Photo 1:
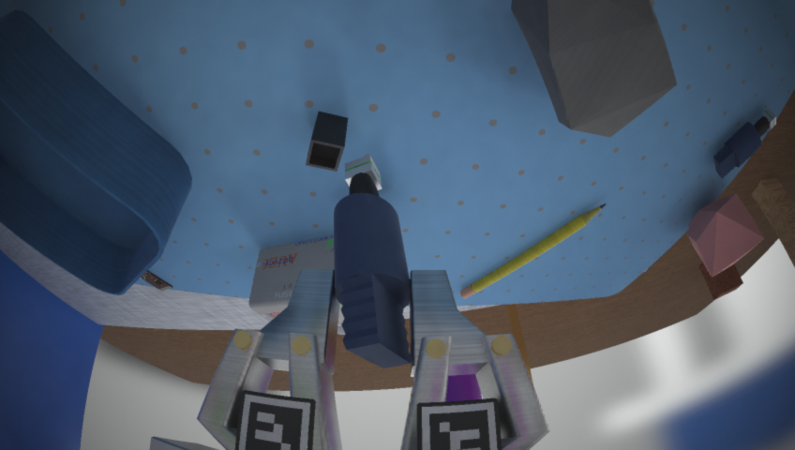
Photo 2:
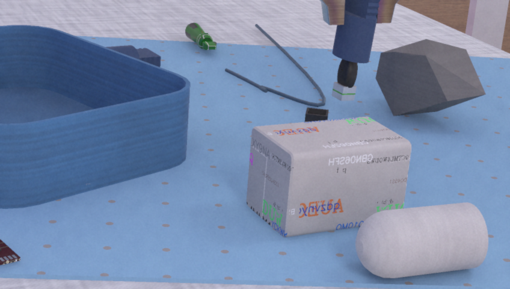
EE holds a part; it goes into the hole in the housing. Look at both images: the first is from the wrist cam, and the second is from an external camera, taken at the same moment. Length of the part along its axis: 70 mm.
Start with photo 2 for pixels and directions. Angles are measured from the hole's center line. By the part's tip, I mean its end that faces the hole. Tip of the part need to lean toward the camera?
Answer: No
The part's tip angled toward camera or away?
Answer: toward
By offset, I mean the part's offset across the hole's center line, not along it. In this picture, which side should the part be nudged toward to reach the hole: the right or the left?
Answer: It should be nudged toward the left.
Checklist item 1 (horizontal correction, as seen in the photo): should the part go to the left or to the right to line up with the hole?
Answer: Left
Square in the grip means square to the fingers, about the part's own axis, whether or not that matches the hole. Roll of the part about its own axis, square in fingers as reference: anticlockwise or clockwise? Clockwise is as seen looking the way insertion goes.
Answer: anticlockwise
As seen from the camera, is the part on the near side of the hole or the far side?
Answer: far
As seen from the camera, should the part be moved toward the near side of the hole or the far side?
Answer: near
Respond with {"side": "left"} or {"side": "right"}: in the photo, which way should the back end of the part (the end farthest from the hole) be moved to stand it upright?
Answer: {"side": "left"}
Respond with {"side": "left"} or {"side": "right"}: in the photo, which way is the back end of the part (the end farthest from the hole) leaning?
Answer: {"side": "right"}
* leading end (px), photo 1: (362, 167)
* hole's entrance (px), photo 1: (324, 156)
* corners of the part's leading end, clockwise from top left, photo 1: (345, 163), (369, 154), (378, 172), (356, 180)
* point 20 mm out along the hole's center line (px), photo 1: (318, 191)
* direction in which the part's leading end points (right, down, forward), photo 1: [-0.13, -0.77, 0.62]
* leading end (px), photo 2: (342, 98)
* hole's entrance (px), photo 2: (317, 111)
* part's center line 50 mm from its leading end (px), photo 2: (357, 18)
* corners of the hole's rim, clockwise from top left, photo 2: (308, 108), (326, 110), (325, 115), (307, 113)
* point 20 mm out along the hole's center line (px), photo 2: (320, 80)
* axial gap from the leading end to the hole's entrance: 8.6 mm
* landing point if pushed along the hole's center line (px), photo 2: (341, 111)
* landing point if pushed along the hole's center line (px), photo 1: (363, 153)
